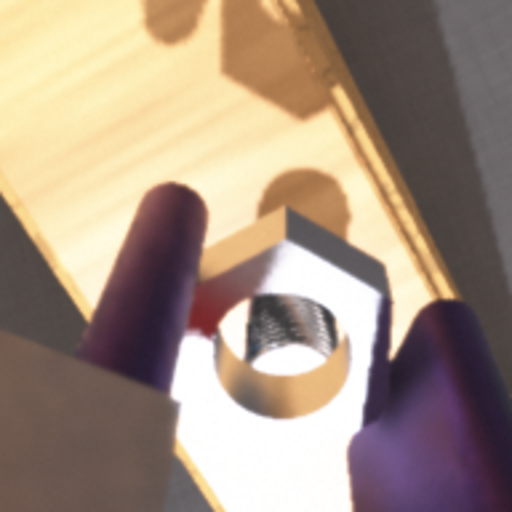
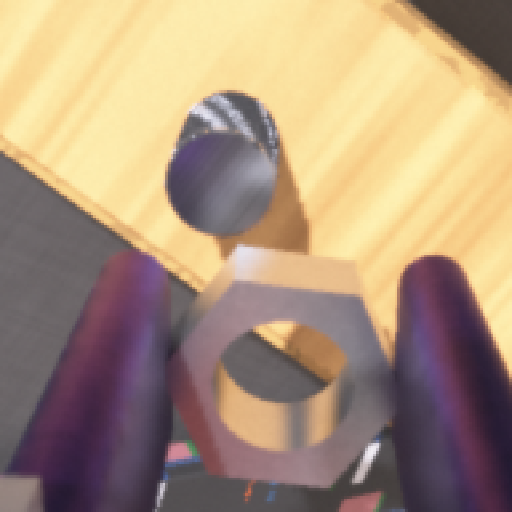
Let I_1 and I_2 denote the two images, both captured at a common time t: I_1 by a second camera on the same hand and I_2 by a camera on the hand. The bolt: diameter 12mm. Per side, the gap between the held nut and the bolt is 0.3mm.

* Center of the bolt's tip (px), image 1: [292, 392]
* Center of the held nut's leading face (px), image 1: [283, 314]
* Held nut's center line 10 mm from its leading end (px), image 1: [282, 357]
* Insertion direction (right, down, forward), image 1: [-0.01, -0.37, 0.93]
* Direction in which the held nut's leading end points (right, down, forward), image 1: [0.00, -0.38, 0.93]
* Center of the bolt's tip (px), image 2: [220, 185]
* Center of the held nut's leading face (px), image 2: [283, 344]
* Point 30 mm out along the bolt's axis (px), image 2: [199, 282]
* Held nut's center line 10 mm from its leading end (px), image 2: [283, 387]
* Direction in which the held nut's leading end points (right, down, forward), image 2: [-0.01, -0.37, 0.93]
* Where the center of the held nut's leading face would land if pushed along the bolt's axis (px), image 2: [283, 301]
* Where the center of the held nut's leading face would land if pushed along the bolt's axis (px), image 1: [283, 271]

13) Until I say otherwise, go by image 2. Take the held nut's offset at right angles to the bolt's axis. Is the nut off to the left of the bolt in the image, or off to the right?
It's off to the right.

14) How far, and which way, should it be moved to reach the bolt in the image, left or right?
8 mm left

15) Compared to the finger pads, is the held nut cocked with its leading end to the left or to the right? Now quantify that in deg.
0°

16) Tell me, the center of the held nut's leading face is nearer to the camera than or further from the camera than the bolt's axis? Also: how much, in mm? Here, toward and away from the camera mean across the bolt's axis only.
12 mm further
